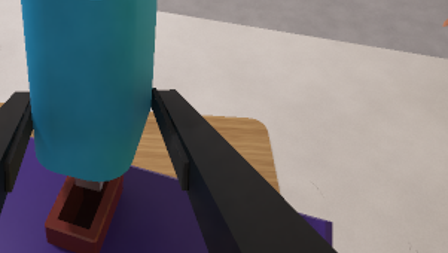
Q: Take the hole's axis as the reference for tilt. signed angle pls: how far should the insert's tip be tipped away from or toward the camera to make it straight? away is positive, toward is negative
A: +6°

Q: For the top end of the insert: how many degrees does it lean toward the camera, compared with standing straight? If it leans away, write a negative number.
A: -6°

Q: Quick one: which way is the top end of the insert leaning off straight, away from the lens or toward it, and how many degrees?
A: Away from the lens, 6°

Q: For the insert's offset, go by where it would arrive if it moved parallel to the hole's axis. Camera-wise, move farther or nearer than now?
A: Nearer

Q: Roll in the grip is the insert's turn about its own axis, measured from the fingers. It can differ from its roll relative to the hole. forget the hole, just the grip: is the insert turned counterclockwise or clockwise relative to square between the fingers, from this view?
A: clockwise

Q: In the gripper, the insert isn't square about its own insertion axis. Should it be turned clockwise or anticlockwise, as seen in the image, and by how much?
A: anticlockwise, 18°

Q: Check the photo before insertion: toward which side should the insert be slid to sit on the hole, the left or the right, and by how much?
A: The left, 2.7 mm

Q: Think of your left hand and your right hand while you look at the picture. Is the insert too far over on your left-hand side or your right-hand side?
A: It's too far over on the right-hand side.

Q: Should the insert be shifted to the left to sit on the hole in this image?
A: Yes
